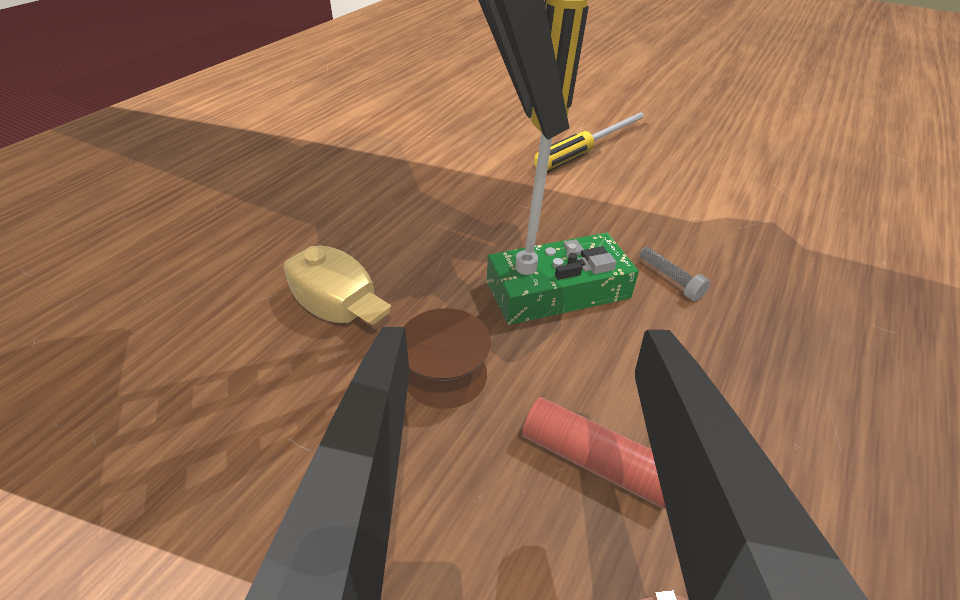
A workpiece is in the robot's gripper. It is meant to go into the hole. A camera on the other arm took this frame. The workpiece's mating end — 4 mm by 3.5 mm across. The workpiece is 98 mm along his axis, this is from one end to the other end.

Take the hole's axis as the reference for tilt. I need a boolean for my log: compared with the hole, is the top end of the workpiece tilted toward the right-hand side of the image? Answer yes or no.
yes

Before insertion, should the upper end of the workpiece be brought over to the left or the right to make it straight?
left

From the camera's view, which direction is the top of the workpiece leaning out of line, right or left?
Right

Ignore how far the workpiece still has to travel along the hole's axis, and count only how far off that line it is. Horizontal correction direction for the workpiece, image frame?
left
